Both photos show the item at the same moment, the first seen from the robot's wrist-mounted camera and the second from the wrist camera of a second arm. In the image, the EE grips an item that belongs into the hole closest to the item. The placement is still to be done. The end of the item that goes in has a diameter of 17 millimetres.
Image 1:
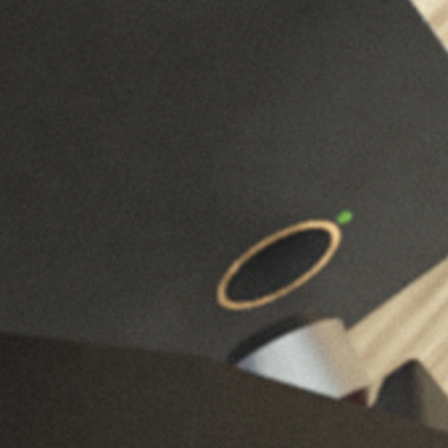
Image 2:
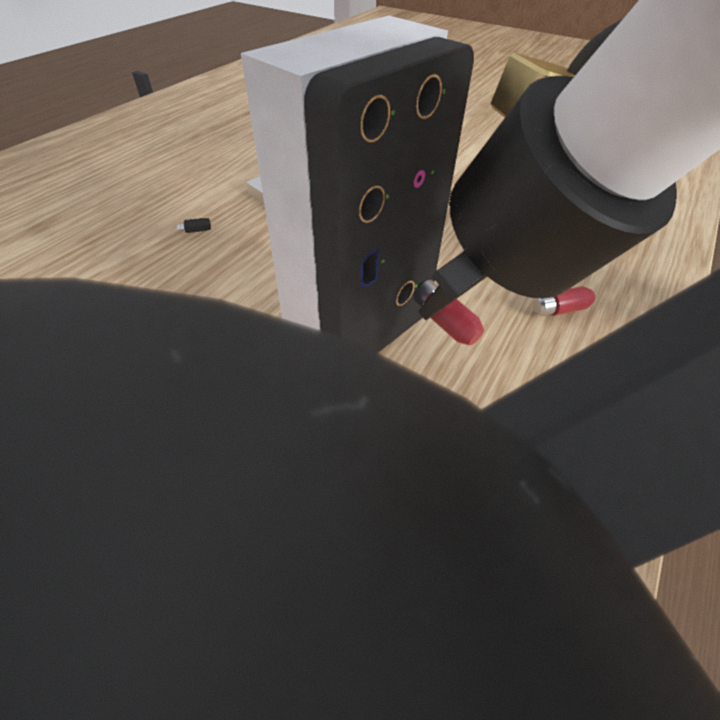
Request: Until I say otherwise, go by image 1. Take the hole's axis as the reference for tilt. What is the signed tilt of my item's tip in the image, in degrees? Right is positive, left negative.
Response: 4°
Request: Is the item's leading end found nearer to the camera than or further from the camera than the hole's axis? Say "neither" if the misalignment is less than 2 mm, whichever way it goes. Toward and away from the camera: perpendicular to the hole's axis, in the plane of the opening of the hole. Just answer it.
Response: Nearer
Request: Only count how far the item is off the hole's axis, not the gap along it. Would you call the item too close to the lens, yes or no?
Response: Yes
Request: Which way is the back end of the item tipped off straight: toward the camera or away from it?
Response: The back end is tipped away from the camera.
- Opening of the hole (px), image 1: (279, 266)
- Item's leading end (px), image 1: (270, 335)
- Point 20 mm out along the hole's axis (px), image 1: (351, 383)
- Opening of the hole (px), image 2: (405, 293)
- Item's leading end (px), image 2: (420, 288)
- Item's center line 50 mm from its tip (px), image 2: (476, 337)
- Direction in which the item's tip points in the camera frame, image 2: [-0.63, -0.66, 0.40]
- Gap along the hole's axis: 12.5 mm
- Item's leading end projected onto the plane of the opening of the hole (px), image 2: (405, 279)
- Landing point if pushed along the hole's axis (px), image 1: (224, 256)
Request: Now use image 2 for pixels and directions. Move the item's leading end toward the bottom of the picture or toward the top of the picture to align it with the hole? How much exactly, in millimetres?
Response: Down, 8.0 mm
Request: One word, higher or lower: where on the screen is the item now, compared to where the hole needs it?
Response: higher
